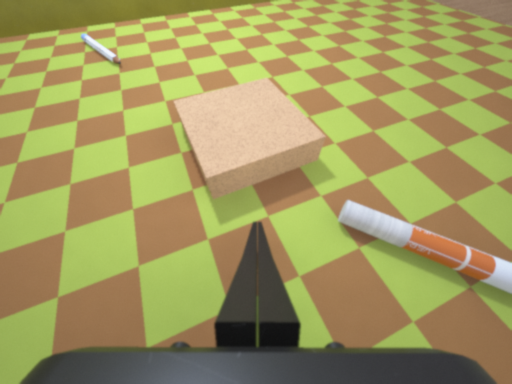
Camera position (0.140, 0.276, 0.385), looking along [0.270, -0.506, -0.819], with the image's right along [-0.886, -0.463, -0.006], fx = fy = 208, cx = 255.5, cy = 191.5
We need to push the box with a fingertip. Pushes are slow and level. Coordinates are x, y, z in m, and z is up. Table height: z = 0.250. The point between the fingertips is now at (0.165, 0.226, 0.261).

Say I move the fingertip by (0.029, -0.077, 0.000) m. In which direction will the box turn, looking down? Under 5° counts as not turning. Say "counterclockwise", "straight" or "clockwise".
counterclockwise

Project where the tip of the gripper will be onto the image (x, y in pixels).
(268, 144)

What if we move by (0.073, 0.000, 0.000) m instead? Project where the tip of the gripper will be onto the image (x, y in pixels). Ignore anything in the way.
(169, 188)

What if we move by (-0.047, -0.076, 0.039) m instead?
(382, 135)

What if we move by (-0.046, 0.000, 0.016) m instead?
(335, 256)

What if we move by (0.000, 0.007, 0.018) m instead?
(251, 227)
